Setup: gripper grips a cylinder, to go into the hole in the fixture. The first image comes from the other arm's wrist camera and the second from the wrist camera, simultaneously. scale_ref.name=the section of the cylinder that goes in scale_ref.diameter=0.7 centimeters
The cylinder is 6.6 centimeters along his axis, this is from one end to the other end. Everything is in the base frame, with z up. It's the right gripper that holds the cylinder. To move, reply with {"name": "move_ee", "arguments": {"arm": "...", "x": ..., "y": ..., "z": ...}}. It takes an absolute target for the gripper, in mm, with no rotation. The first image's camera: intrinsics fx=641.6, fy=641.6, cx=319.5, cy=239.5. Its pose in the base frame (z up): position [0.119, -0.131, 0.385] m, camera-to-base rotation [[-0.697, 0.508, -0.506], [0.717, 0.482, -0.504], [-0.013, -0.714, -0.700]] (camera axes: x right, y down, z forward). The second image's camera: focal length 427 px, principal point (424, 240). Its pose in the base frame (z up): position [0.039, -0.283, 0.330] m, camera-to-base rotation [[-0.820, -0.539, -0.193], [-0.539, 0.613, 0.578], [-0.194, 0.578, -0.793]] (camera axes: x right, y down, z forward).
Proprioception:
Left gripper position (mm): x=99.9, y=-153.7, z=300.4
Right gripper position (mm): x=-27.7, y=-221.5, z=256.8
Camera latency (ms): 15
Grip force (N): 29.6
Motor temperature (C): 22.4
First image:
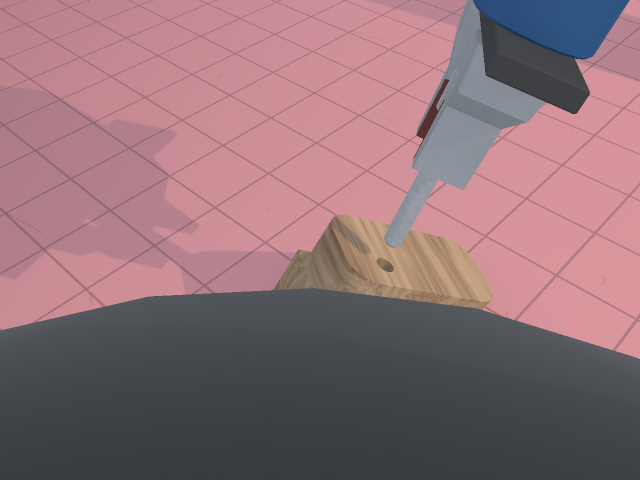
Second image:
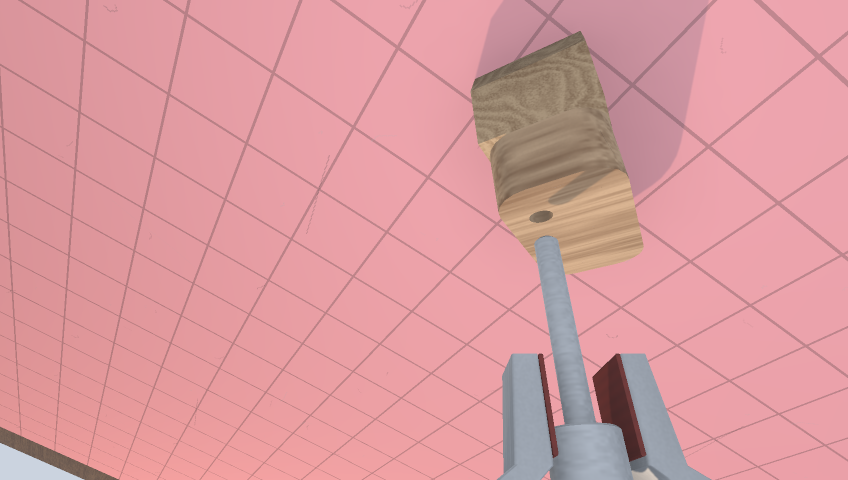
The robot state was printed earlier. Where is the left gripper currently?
x=99.9, y=-153.7, z=300.4

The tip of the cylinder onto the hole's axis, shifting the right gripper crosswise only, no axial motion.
{"name": "move_ee", "arguments": {"arm": "right", "x": -30.2, "y": -219.6, "z": 255.1}}
